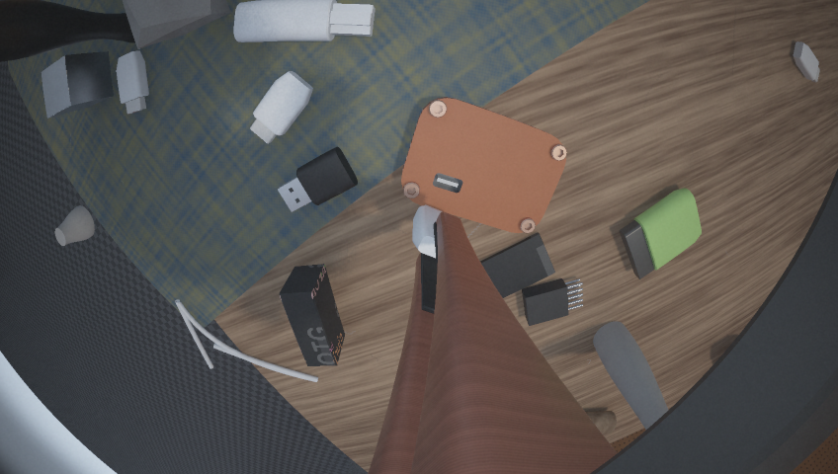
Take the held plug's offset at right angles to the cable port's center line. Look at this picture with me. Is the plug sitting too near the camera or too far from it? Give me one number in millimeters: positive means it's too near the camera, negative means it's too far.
-11.6 mm
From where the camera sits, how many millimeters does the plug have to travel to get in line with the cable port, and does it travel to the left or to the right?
7.5 mm, to the right
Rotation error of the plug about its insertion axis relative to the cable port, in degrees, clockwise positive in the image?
+6
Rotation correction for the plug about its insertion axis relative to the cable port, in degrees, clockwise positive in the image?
-6
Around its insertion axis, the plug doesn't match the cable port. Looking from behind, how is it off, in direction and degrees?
Clockwise by 6°
